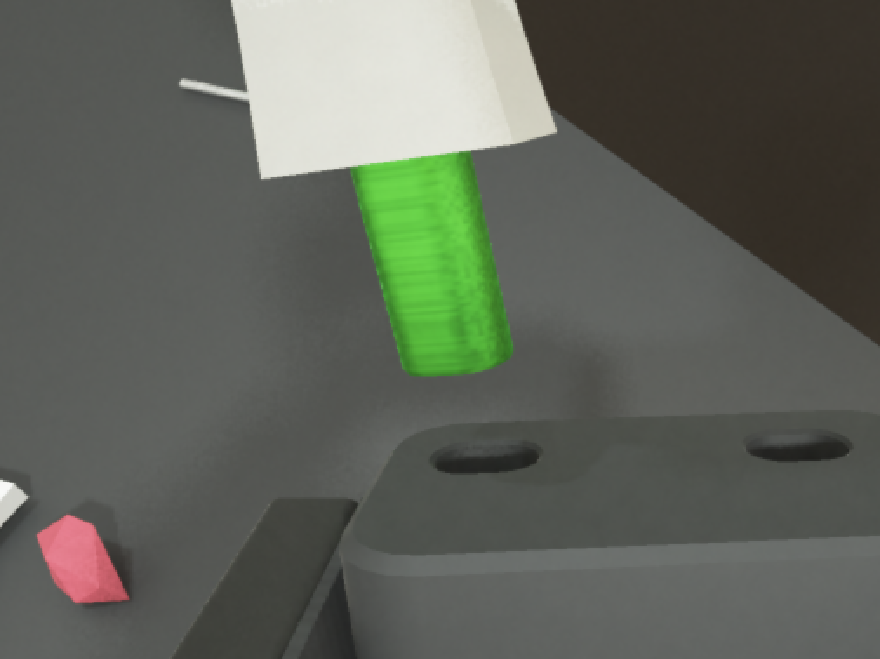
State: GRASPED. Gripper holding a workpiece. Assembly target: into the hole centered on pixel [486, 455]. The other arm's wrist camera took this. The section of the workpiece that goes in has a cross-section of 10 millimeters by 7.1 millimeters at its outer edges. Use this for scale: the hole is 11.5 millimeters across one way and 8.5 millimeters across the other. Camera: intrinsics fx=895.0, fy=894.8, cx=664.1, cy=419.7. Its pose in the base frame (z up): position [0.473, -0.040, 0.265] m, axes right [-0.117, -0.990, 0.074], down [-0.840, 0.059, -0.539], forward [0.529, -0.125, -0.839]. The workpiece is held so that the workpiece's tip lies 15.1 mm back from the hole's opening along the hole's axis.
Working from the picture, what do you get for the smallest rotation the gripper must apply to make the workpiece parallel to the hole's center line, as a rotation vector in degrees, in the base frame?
[6, 0, -5]
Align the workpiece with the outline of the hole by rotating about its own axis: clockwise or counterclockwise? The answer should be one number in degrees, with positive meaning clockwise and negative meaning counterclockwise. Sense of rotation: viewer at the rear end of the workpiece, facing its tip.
-20
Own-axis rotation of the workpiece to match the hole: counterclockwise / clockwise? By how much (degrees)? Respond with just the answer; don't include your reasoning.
20° counterclockwise
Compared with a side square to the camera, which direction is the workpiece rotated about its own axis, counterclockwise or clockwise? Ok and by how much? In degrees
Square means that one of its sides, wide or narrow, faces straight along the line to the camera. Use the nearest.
32° clockwise
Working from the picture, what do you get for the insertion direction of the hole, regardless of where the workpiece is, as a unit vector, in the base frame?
[-0.60, 0.00, -0.80]
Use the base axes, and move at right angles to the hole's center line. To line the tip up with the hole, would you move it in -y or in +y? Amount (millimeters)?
0 mm
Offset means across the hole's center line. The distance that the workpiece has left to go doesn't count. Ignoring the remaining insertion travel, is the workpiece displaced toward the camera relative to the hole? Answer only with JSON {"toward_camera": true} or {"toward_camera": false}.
{"toward_camera": true}
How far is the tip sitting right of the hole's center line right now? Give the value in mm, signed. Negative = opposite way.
-2
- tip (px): (459, 362)
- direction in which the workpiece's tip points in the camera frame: [0.15, 0.92, 0.36]
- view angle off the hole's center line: 68°
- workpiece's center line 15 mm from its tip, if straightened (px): (442, 189)
